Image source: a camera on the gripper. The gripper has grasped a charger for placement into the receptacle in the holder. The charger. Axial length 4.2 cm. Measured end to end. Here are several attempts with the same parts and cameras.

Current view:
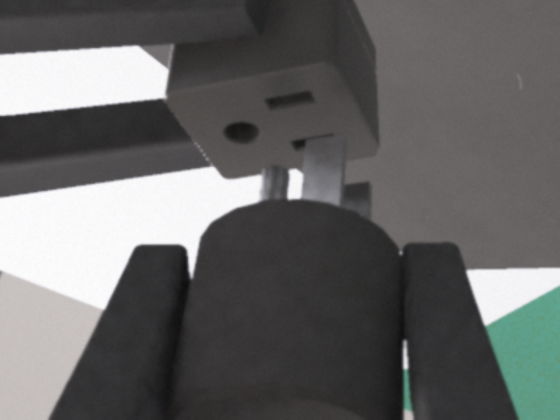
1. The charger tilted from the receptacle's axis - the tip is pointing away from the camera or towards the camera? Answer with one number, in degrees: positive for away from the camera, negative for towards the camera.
3

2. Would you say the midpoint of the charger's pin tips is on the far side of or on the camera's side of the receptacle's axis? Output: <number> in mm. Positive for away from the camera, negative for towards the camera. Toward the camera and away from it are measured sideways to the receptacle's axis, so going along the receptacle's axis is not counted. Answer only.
-1.9

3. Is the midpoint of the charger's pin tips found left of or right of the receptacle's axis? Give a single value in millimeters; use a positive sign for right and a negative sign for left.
6.1
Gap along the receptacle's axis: 8.5 mm

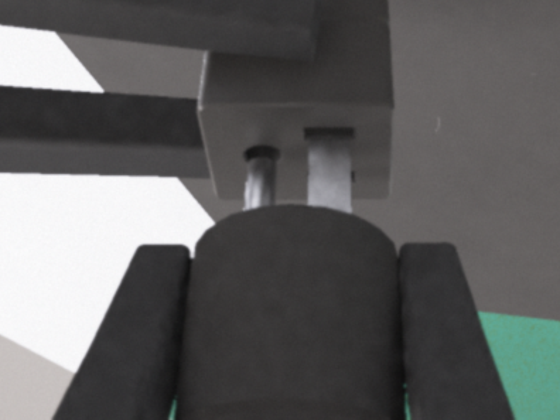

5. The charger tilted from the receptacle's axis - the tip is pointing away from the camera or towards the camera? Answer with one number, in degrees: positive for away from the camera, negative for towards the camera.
0

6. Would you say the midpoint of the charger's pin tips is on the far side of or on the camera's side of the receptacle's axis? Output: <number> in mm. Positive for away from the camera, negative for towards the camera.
0.0

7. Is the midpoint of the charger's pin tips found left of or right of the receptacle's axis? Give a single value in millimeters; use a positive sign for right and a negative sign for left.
0.0
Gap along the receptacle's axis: 1.2 mm

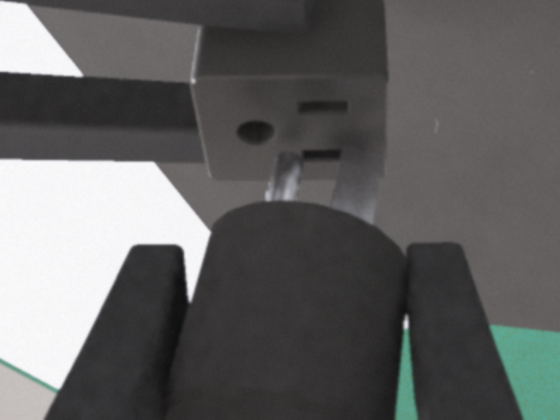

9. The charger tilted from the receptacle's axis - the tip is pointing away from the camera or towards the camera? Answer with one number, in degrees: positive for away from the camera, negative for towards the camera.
-1

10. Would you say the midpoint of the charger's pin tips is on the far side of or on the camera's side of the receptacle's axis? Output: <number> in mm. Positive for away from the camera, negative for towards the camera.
4.2

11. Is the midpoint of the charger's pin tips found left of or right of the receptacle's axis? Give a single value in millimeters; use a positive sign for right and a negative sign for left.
5.4
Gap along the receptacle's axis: 3.1 mm

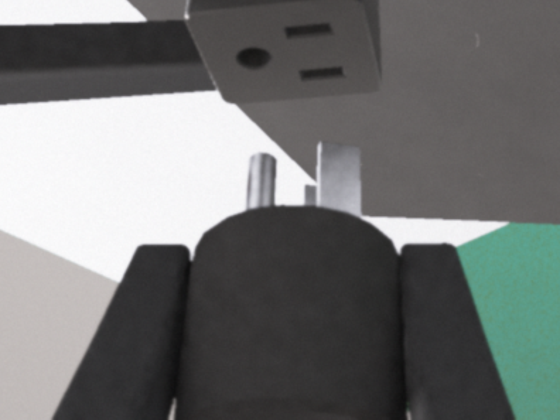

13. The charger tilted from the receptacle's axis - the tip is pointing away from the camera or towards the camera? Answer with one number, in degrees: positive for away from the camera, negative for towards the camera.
3

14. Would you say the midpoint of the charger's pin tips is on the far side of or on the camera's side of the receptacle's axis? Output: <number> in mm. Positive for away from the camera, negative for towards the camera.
1.3

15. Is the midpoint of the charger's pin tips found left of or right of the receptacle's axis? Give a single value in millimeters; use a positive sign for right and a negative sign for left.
2.8
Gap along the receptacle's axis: 19.9 mm

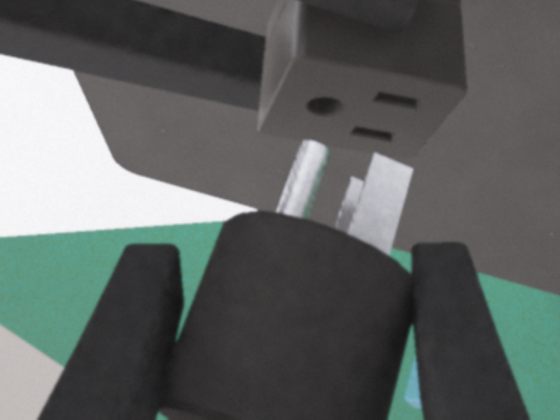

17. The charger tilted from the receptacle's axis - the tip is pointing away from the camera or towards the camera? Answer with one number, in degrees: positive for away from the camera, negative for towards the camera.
-4

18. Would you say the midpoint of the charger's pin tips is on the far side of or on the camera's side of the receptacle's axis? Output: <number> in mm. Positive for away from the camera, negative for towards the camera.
-7.9

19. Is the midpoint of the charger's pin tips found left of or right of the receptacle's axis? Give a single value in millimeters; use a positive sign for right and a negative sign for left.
-1.0
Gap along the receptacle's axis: 12.7 mm

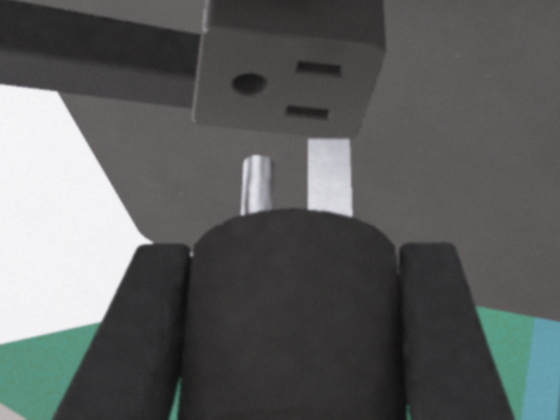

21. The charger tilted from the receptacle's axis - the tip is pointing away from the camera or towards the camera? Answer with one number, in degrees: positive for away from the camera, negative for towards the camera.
-2

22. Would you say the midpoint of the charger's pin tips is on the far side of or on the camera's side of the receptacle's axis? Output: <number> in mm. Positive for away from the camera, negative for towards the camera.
0.2

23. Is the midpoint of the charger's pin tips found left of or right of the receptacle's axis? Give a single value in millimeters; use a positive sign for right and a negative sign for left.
2.3
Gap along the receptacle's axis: 13.7 mm
